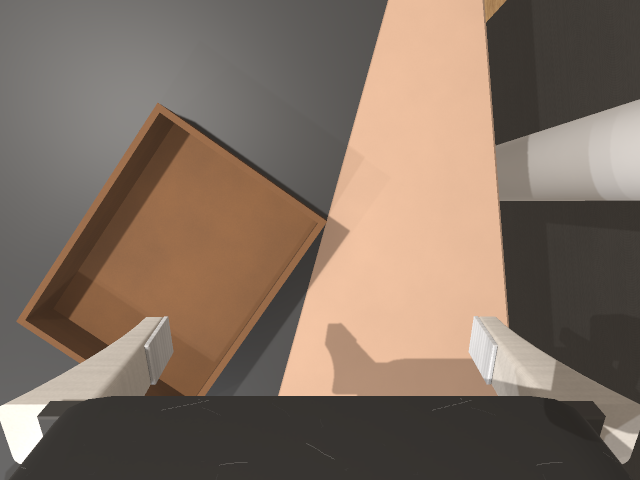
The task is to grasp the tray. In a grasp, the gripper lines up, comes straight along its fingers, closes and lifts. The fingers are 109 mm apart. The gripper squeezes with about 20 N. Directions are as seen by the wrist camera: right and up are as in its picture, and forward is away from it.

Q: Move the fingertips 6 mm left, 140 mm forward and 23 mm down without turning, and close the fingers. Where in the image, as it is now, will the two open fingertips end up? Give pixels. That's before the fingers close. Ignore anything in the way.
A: (235, 320) and (389, 320)

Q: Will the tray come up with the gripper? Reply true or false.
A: false

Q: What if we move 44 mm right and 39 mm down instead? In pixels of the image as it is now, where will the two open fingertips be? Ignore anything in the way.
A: (291, 441) and (590, 441)

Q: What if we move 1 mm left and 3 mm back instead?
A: (164, 335) and (469, 335)
